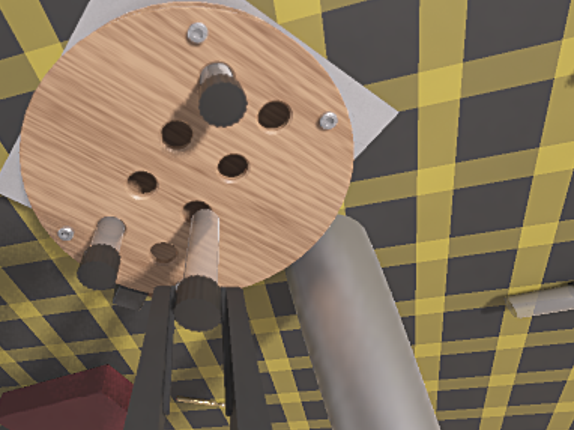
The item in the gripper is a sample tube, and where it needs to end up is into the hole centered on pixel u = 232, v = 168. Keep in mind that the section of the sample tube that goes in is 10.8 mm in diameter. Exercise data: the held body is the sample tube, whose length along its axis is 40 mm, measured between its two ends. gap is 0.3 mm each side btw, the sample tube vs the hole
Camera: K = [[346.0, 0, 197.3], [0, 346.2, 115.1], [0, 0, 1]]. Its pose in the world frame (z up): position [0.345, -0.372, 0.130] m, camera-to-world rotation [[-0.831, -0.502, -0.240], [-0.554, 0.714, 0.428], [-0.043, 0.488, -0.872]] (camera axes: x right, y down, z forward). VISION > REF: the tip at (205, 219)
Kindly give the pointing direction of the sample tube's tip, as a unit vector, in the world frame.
[-0.09, 0.07, -0.99]

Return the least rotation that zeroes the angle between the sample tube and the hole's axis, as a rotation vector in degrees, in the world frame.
[3, -5, -1]

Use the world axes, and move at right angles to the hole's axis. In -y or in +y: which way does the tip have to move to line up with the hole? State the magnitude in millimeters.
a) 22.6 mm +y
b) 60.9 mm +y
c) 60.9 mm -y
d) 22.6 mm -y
d

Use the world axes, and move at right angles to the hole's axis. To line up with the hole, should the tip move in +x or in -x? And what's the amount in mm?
+x, 3.1 mm

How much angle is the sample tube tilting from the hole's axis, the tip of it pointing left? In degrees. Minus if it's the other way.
-6

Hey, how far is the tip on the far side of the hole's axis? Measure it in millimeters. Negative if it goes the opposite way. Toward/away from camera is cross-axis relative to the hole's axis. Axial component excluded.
19.1
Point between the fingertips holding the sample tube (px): (198, 289)
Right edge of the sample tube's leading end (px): (218, 218)
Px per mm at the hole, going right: 2.7
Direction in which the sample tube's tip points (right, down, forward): [0.08, -0.39, 0.92]
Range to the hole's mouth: 13.1 cm
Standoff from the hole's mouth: 3.2 mm
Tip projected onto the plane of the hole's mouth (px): (205, 214)
